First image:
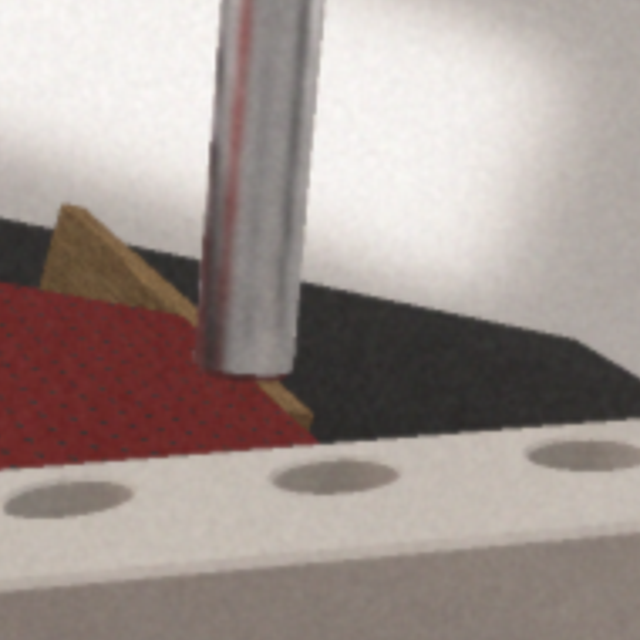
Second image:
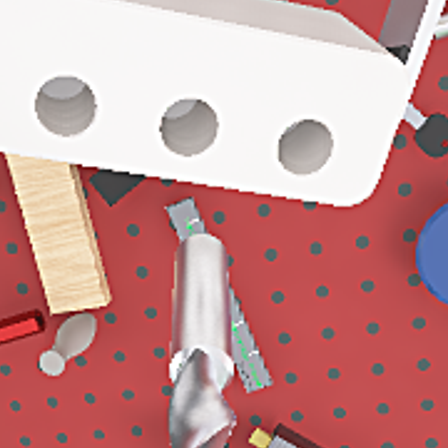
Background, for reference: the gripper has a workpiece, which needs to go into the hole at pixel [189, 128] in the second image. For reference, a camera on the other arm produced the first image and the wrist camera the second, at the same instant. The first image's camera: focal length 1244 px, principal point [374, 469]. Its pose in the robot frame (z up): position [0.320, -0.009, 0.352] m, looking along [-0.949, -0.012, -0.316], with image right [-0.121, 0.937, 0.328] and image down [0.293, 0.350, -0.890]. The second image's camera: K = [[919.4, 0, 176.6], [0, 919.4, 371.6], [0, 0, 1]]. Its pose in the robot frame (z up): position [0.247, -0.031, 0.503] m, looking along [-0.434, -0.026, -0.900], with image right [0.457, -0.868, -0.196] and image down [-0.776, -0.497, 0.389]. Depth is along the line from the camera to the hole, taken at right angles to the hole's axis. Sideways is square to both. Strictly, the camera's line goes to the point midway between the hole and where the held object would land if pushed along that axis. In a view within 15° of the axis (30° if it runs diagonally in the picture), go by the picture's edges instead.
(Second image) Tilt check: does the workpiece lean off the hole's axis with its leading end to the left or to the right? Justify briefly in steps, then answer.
Leading end at [201, 255]
50 mm back along its center line: [201, 385]
If it were straight, that would be at [248, 382]
The difference has a component of 43.7 px to the left
At about 5.76 px/mm, that's 43.7 / 5.76 = 7.6 mm
Its back end leans asin(7.6 / 50) = 9° that way, so its leading end points to the right
Answer: right
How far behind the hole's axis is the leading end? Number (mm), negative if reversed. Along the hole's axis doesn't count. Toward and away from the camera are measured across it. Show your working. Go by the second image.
The second image: leading end at [201, 255], hole at [189, 128]
The first image: leading end at [242, 375], hole at [335, 473]
Let g be the gap along the axis, d the offset away from the second image's camera, and s the offset to the right in the second image
s ≈ -8.0 mm
In the second image it looks 25.3 mm out along the axis: 0.35 g + 0.93 d + 0.05 s = 25.3
In the first image it looks 11.9 mm out along the axis: 0.96 g + 0.22 d - 0.18 s = 11.9
Solving: g = 5.0 mm, d = 25.8 mm
Answer: 25.8
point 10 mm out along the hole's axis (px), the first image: [330, 373]
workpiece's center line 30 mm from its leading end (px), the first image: [264, 107]
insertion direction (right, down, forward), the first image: [0.04, 0.96, 0.29]
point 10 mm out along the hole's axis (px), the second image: [197, 145]
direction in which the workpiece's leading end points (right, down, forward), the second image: [0.02, -0.56, 0.83]
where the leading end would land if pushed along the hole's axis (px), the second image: [197, 245]
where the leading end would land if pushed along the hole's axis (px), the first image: [245, 416]
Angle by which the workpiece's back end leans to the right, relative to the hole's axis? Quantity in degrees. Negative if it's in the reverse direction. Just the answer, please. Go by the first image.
9
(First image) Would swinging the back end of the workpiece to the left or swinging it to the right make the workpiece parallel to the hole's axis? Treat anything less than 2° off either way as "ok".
left
